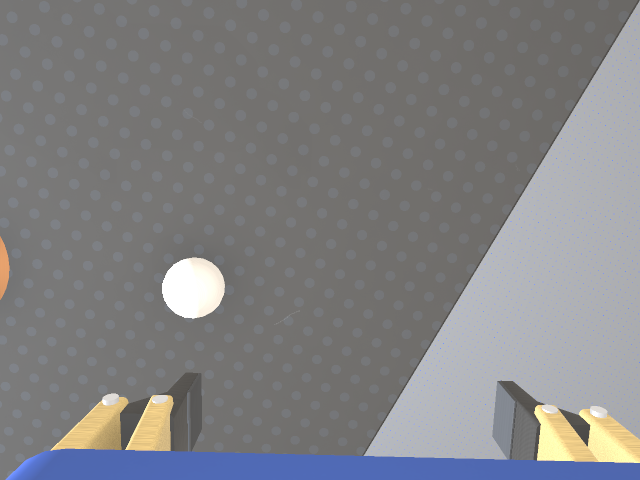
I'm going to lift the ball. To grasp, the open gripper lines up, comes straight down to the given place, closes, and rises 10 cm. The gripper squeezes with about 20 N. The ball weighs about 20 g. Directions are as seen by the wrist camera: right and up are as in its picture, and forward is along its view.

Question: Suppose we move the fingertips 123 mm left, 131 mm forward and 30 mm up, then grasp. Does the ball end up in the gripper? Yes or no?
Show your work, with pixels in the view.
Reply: Open fingertips: [65, 284] and [229, 289]
Their height above the table: 24 mm
Way in: clear.
The fingers overlap it by 16 mm from their tips.
Width at the pads: 37 mm
Once gripped, the pads press on it about 10° from head-on.
Weight: about 20 g
Center of mass: [194, 287], 1 mm horizontally from the middle of where it's gripped
The pads can hold that.
Answer: Yes

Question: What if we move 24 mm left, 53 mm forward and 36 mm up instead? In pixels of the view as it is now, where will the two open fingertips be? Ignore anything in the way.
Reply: [179, 288] and [401, 294]

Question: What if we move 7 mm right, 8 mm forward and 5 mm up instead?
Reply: [226, 381] and [505, 388]

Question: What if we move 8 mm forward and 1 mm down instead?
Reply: [207, 397] and [486, 404]

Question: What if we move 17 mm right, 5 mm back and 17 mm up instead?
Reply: [245, 359] and [547, 367]

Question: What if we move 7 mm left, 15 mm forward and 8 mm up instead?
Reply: [195, 366] and [463, 373]

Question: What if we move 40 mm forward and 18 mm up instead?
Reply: [224, 329] and [460, 336]
